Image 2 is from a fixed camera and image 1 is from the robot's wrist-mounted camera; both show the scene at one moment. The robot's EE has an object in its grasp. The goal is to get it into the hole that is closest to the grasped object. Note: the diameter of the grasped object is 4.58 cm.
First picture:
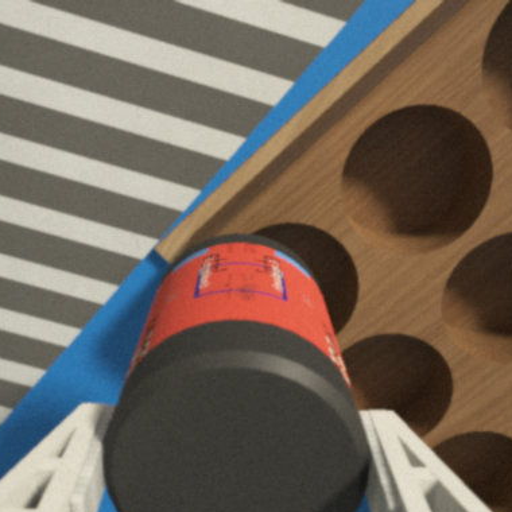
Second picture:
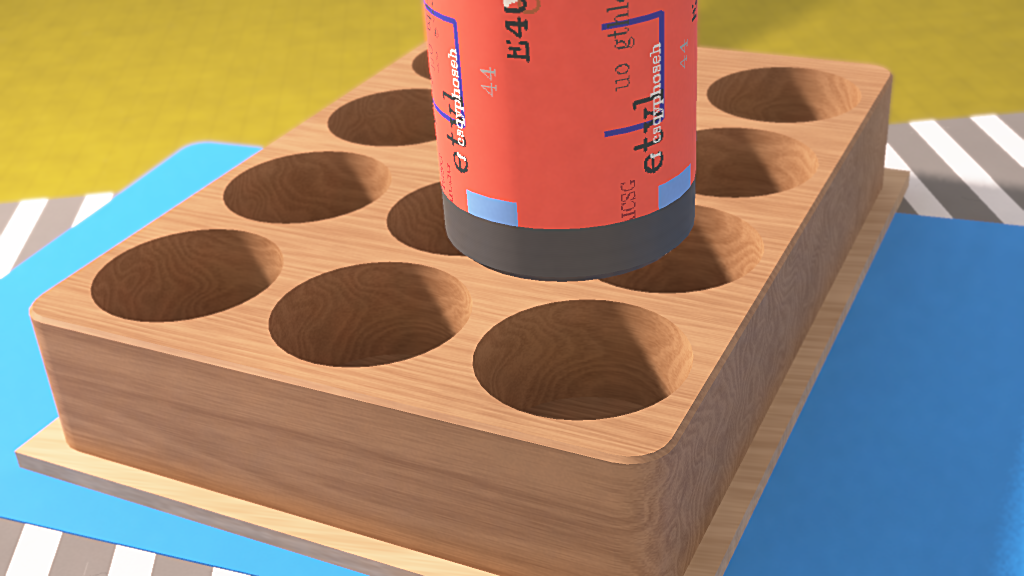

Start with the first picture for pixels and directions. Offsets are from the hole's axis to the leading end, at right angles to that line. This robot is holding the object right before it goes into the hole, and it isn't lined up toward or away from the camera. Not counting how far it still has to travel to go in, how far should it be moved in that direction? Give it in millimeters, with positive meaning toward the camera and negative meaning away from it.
-10 mm

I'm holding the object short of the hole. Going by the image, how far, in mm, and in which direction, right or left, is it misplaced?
15 mm, left

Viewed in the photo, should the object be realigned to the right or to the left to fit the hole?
Right

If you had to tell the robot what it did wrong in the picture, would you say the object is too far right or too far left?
I'd say it's too far left.
